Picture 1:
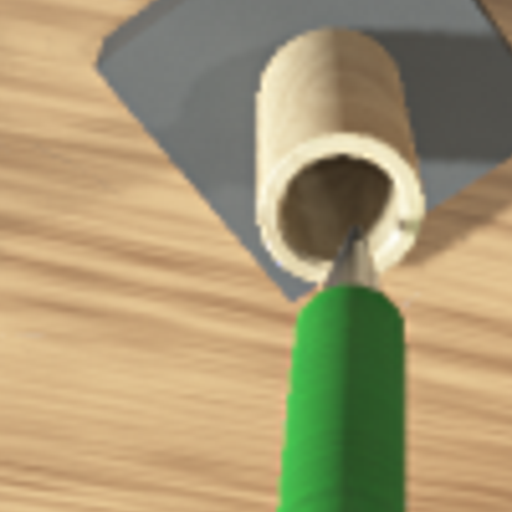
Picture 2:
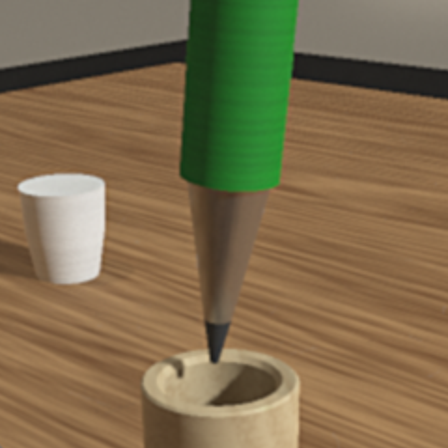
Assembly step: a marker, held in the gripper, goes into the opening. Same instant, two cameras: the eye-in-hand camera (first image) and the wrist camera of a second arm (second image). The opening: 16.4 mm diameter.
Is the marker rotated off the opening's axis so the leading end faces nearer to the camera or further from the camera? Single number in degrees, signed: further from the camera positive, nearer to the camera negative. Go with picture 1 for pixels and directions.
-1
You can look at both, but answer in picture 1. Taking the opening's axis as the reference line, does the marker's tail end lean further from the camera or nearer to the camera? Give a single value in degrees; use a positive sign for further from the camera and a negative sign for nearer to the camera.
+1
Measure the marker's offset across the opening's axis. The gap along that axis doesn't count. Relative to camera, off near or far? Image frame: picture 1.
Far
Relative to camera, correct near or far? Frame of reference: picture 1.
Near
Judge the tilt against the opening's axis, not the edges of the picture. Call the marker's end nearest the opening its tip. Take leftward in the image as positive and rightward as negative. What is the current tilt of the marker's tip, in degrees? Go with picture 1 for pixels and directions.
-5°
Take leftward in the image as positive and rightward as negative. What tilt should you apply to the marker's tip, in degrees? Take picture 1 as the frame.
5°
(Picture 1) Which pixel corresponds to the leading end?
(356,229)
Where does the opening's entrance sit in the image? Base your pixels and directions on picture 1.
(341,212)
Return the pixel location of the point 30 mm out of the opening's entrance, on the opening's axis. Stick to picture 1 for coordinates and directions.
(353,317)
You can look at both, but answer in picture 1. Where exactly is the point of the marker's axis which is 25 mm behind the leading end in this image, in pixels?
(350,323)
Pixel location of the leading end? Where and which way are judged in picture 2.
(214,361)
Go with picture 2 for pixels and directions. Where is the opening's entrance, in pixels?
(219,378)
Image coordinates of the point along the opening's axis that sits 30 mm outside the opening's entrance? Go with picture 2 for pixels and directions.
(217,172)
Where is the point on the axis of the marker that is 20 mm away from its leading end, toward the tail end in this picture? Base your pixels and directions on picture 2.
(225,229)
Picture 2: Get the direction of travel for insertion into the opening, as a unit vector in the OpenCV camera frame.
[0.02, 0.90, 0.44]
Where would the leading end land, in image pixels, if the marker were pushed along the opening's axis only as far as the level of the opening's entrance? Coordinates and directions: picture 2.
(214,371)
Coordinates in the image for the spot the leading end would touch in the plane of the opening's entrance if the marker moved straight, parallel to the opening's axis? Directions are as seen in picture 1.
(355,225)
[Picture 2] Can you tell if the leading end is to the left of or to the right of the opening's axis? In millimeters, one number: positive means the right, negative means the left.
-0.8
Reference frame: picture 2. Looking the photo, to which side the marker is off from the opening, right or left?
Left
